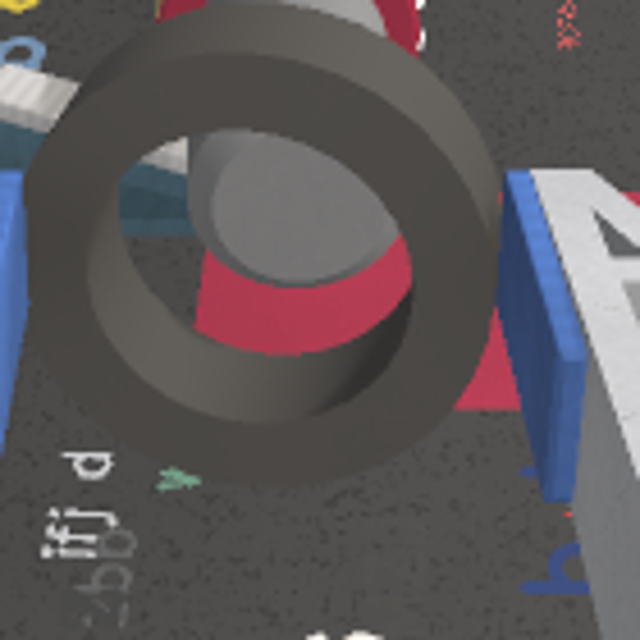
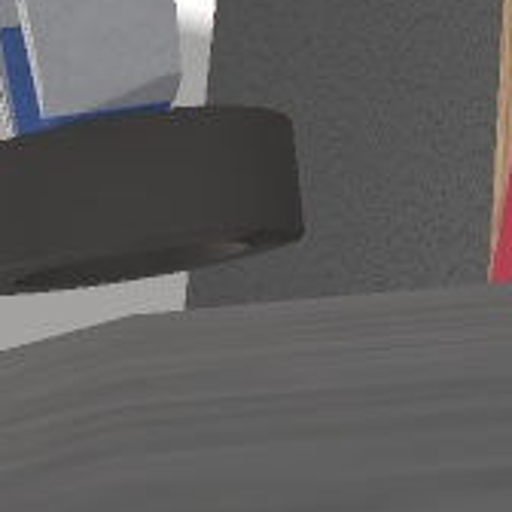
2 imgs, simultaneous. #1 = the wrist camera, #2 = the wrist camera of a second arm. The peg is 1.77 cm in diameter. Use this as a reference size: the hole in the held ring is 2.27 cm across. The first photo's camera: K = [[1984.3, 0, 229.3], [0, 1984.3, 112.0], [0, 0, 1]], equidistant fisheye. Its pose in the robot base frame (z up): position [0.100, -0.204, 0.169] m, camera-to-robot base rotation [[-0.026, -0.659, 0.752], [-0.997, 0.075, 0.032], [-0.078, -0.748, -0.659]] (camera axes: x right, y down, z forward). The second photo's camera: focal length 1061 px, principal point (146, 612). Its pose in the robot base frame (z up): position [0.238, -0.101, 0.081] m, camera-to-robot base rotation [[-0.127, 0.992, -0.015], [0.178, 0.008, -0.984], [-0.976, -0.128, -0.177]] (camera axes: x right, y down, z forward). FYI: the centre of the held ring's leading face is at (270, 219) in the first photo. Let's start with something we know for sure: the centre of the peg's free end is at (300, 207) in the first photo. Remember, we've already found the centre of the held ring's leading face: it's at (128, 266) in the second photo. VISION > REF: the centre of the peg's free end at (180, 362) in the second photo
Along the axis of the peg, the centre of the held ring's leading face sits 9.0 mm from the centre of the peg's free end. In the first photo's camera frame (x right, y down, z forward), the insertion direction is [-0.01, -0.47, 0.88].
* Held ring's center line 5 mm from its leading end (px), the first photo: (259, 250)
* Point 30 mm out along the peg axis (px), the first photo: (317, 444)
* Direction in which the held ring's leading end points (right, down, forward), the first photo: [0.18, -0.40, 0.90]
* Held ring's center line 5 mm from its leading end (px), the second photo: (120, 211)
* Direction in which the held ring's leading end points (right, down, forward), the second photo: [0.15, 0.96, 0.22]
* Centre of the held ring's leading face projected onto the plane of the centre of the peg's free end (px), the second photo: (137, 360)
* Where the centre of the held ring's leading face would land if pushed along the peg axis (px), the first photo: (267, 157)
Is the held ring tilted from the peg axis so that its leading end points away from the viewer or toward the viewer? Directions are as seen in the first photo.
Away
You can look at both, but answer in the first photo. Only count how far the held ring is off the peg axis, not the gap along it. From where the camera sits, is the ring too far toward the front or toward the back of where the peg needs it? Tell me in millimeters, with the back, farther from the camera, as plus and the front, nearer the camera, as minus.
-4.6 mm
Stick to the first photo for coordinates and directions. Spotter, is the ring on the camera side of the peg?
Yes
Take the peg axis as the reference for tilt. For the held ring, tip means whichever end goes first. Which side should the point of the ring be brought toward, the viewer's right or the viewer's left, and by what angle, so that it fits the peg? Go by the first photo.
The viewer's left, 10°
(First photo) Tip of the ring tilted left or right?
Right
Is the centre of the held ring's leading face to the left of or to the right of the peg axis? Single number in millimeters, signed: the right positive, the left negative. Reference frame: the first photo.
-2.3
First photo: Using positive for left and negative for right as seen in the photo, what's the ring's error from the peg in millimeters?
+2.3 mm
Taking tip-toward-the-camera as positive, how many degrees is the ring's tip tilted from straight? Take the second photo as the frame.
-11 degrees
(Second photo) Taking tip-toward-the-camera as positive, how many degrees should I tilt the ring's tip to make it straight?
11 degrees
